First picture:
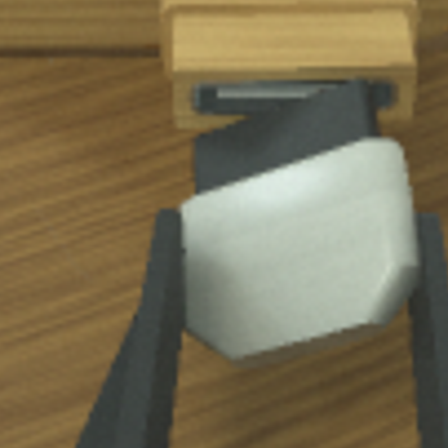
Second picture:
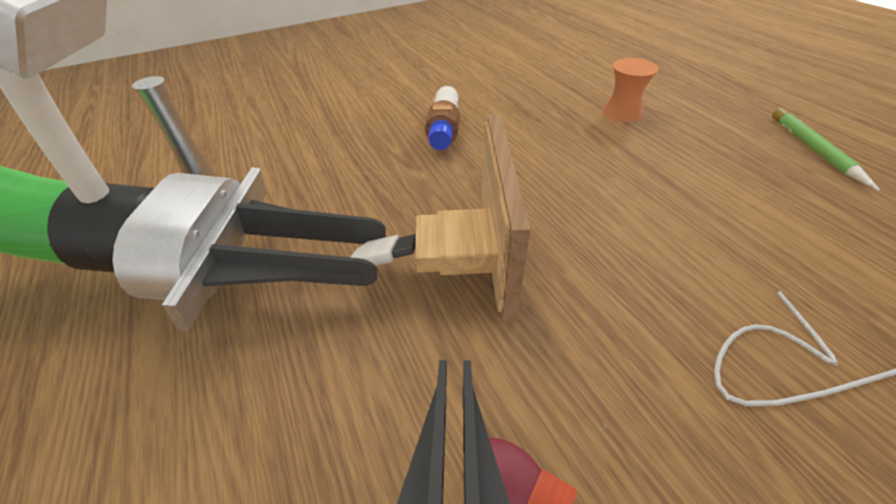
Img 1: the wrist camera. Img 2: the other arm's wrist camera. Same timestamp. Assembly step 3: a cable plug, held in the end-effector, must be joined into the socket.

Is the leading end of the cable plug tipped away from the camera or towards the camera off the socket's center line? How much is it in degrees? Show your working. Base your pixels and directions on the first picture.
If it were straight, the cable plug would be seen about 44° from end-on
It's seen about 56° from end-on
Its back end leans 56 - 44 = 12° away from the camera, so its leading end points towards the camera
=> 12 deg towards

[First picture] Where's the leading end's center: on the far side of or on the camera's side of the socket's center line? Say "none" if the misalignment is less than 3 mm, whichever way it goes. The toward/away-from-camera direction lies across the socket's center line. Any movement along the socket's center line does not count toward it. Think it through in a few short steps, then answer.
The first picture: leading end at [280, 114], socket at [294, 97]
The second picture: leading end at [415, 243], socket at [416, 243]
Let g be the gap along the axis, d the offset away from the first picture's camera, and s the offset to the right in the first picture
s ≈ -2.2 mm
In the first picture it looks 2.3 mm out along the axis: 0.68 g + 0.73 d + 0.01 s = 2.3
In the second picture it looks 1.1 mm out along the axis: 1.0 g - 0.04 d + 0.05 s = 1.1
Solving: g = 1.3 mm, d = 2.0 mm
=> none

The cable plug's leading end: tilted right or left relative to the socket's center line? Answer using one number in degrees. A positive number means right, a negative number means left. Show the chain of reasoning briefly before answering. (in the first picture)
Leading end at [280, 114]
30 mm back along its center line: [300, 299]
If it were straight, that would be at [293, 275]
The difference has a component of 5.5 px right
At about 7.72 px/mm, that's 5.5 / 7.72 = 0.7 mm
Its back end leans asin(0.7 / 30) = 1° that way, so its leading end points left
=> -1

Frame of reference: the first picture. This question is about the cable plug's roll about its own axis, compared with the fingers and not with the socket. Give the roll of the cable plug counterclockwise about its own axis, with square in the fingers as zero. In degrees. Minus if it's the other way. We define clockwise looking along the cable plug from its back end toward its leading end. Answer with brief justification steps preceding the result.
Across its leading end, its midline runs from [196, 144] to [369, 83]
Square in the fingers, that would run from [183, 121] to [377, 107]
So it's rolled about 26° counterclockwise
=> 26

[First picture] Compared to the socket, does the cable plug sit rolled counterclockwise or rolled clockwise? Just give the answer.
counterclockwise

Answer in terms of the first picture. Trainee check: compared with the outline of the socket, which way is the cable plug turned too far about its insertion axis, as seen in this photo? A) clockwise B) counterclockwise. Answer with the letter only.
B

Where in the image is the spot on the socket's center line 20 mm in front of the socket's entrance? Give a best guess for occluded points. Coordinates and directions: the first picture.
[303, 198]

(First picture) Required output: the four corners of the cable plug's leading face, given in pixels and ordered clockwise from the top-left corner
[188, 136], [363, 75], [375, 90], [204, 150]

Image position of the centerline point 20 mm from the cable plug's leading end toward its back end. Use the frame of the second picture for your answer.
[382, 250]

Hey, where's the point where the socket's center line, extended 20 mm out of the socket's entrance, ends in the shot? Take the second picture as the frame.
[381, 244]

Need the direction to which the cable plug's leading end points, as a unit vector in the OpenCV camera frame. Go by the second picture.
[0.97, -0.22, -0.11]

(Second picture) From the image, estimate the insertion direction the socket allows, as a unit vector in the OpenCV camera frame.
[1.00, -0.05, 0.00]

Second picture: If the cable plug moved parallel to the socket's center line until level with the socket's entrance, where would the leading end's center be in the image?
[417, 243]

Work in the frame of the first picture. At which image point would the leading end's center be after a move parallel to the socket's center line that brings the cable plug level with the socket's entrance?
[280, 108]
